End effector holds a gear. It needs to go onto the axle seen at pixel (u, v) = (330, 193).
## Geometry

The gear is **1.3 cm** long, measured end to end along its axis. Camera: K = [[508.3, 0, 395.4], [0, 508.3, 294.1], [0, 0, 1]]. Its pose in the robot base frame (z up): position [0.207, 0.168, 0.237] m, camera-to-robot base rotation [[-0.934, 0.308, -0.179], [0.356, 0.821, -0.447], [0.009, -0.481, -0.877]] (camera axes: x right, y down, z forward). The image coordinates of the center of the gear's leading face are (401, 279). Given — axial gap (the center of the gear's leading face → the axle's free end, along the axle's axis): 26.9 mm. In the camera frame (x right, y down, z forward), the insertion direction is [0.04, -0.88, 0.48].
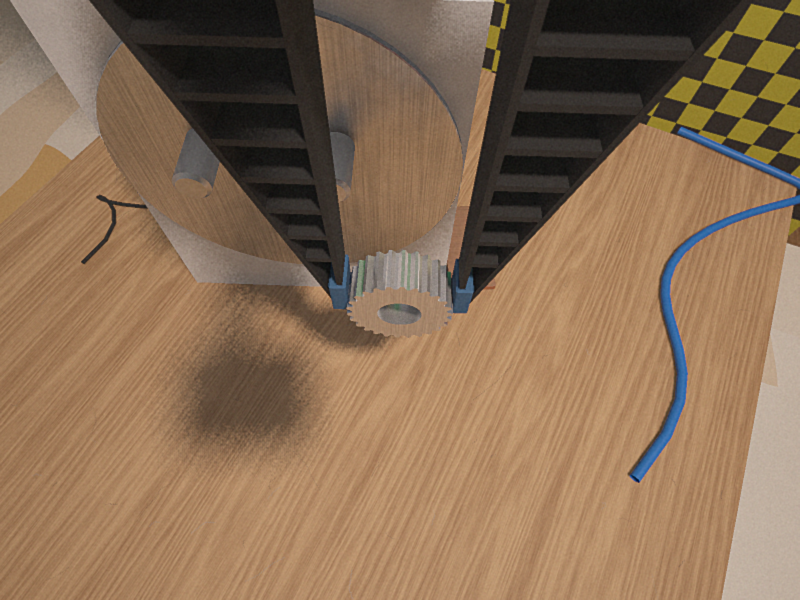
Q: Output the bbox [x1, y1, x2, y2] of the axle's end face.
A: [315, 183, 346, 203]
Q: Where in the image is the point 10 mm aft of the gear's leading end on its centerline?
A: (399, 307)
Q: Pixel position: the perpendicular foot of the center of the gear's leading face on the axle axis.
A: (322, 263)
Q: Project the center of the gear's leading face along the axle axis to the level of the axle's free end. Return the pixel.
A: (403, 211)
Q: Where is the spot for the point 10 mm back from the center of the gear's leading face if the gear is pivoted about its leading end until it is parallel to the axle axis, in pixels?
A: (400, 307)
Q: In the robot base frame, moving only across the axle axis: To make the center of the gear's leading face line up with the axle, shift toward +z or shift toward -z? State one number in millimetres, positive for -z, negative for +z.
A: -8.1
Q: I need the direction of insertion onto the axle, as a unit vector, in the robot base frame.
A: [-0.39, -0.92, 0.00]
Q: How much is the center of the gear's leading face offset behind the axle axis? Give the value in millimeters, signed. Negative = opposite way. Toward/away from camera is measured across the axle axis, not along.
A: 5.9
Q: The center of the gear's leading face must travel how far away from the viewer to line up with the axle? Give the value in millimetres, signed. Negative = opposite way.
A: -5.9
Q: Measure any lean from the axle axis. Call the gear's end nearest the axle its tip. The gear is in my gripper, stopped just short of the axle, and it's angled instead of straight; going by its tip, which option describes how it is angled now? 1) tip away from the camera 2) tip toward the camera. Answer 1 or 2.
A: 1
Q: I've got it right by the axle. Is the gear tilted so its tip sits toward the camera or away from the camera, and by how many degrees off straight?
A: Tip away from the camera, 2°
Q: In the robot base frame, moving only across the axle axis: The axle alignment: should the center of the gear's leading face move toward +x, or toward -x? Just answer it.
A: +x
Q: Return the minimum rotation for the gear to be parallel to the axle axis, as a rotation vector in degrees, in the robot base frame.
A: [-2, 1, 1]
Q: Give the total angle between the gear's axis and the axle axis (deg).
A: 2
